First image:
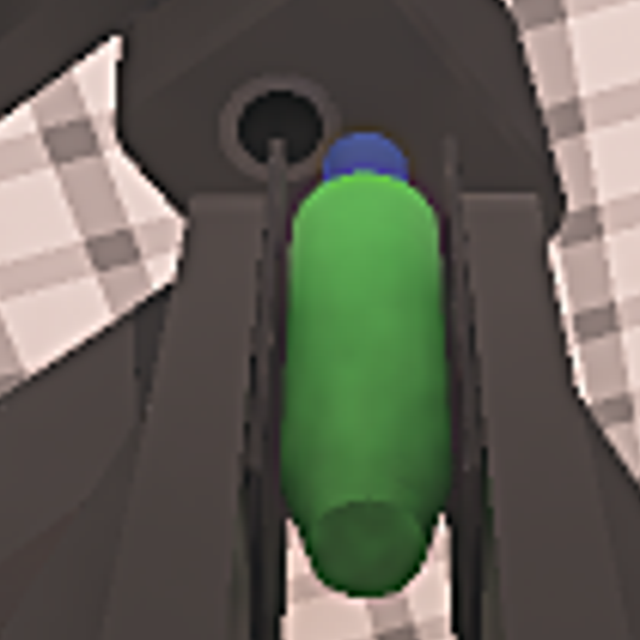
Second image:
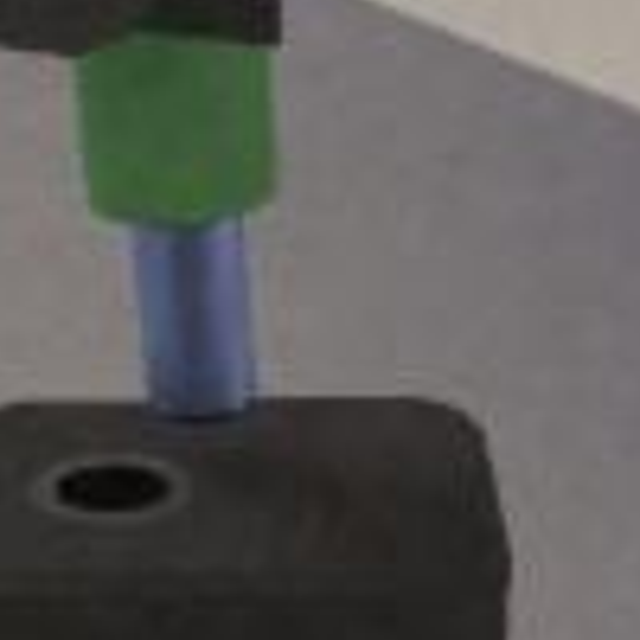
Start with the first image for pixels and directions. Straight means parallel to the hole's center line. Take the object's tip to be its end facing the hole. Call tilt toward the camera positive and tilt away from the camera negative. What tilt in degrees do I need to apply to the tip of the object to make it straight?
+3°
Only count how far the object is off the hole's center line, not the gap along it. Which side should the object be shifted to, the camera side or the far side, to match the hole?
The camera side, 2 mm.
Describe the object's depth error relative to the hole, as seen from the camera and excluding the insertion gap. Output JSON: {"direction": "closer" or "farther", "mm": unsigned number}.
{"direction": "farther", "mm": 2}
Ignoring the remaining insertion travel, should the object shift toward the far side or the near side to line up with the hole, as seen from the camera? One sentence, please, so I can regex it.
It should shift toward the near side.
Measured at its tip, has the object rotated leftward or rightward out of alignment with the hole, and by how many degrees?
Rightward, 3°
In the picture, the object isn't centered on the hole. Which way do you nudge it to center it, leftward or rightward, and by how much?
Leftward, 5 mm
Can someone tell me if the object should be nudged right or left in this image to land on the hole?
It should be nudged left.
